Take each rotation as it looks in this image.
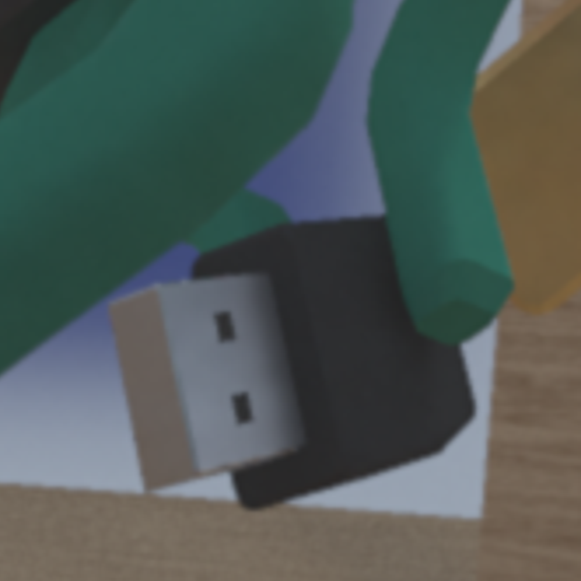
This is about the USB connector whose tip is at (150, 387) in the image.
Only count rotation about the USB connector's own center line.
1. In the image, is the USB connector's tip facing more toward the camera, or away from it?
toward
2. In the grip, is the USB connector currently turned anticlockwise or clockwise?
clockwise
